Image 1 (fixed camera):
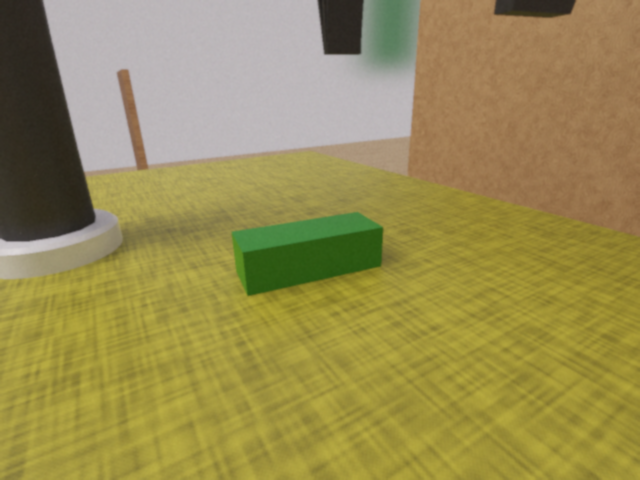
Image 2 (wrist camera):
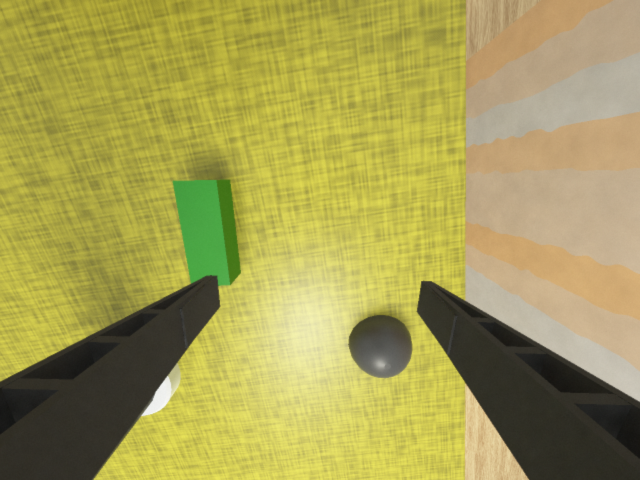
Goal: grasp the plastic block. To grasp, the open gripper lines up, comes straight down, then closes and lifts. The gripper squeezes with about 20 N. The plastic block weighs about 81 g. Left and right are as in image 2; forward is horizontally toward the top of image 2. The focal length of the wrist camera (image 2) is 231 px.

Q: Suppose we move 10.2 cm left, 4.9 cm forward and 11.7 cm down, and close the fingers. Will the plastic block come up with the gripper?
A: Yes

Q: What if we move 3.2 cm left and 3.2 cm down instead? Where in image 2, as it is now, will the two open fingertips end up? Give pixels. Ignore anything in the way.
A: (187, 264) and (339, 268)

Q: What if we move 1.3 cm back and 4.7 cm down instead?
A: (252, 275) and (386, 278)
